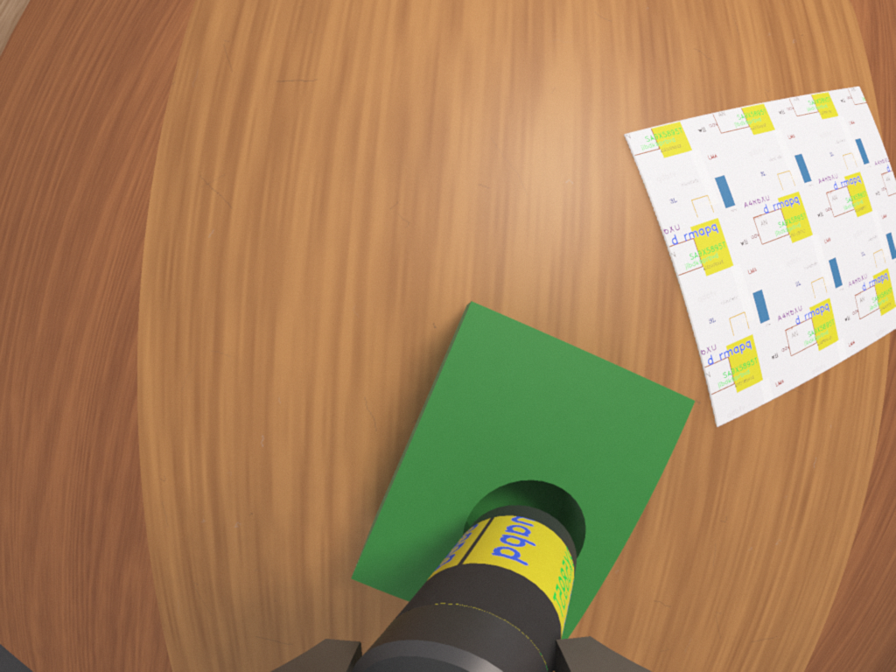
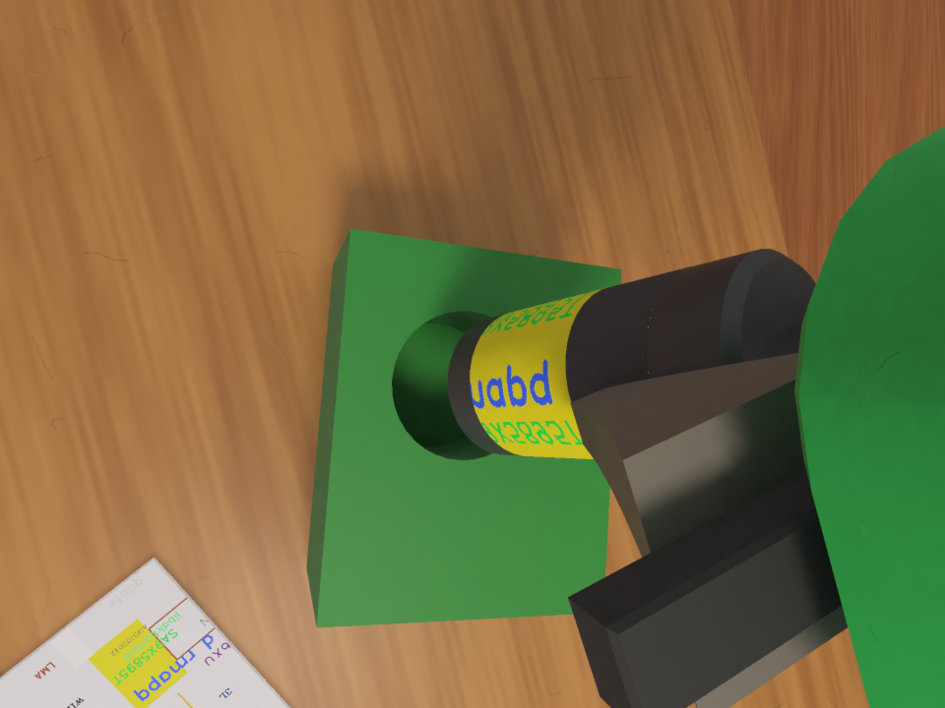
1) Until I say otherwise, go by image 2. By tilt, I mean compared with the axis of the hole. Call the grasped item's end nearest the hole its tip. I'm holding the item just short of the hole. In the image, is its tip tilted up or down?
Down
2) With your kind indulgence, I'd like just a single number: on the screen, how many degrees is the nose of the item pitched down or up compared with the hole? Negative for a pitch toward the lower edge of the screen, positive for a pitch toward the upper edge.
-4°
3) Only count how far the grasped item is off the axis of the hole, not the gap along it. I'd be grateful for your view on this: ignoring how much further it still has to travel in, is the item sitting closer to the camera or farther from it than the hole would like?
farther
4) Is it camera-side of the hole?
No.
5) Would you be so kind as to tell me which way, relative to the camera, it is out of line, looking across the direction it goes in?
Away from the camera
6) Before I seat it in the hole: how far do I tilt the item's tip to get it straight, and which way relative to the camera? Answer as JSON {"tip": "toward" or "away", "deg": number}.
{"tip": "away", "deg": 18}
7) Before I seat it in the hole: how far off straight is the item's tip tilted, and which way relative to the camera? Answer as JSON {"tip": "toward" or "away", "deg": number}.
{"tip": "toward", "deg": 18}
